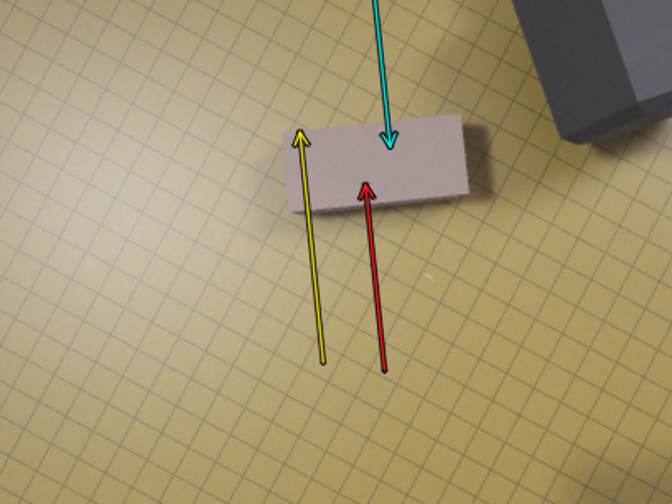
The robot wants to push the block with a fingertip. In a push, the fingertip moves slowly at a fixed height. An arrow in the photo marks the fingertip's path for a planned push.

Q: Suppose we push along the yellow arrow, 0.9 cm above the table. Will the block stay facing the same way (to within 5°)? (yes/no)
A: no

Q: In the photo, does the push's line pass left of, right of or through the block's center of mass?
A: Left of it

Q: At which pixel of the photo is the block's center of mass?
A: (376, 166)

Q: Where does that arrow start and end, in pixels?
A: From (323, 363) to (299, 132)
